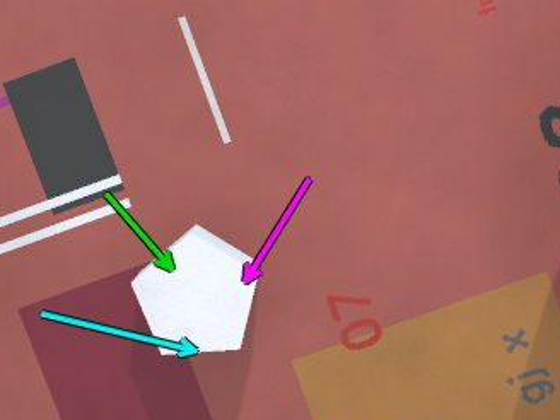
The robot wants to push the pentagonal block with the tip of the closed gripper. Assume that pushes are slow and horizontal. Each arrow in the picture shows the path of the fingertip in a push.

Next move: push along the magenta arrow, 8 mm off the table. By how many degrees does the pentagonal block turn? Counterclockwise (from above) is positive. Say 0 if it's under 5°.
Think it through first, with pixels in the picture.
The push goes from (308, 180) to (246, 280).
In the picture, it goes mostly down.
The center of mass is at (199, 292).
The push's line passes right of the center of mass.
Pushing down, right of the center of mass, turns it clockwise.
Answer: -21
